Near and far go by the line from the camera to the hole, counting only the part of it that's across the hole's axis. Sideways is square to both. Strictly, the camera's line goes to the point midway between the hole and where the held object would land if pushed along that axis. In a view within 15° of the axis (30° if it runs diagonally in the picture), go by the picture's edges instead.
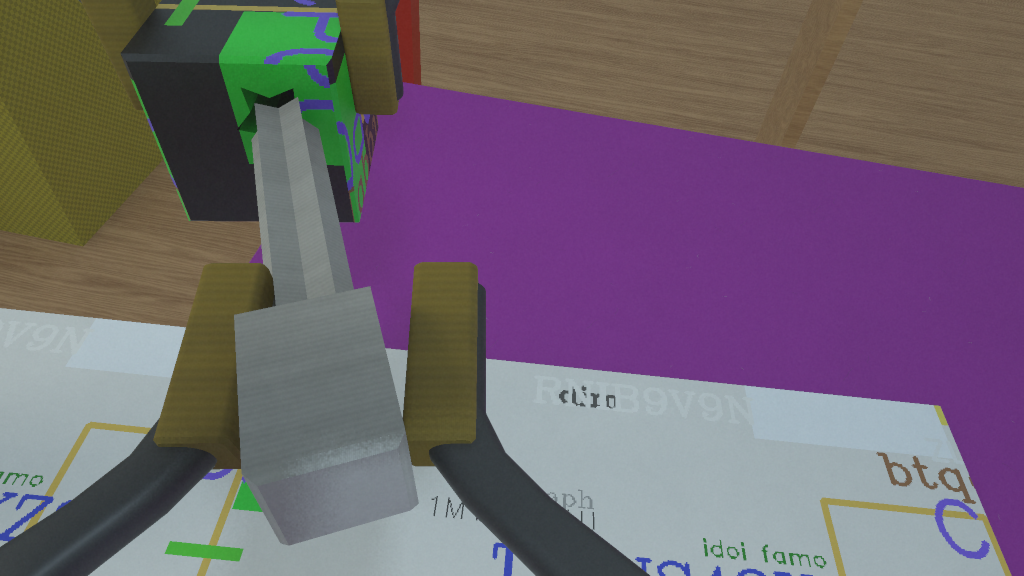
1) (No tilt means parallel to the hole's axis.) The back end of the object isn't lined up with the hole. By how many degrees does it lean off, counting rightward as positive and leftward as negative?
+14°
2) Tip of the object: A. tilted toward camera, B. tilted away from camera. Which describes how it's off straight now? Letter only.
B
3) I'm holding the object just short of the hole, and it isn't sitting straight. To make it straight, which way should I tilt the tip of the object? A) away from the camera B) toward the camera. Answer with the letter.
B
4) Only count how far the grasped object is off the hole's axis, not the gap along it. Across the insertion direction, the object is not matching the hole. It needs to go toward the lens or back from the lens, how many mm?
Back from the lens, 1.2 mm.
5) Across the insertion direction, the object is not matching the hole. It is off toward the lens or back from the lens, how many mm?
Toward the lens, 1.2 mm.
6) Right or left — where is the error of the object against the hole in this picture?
Right
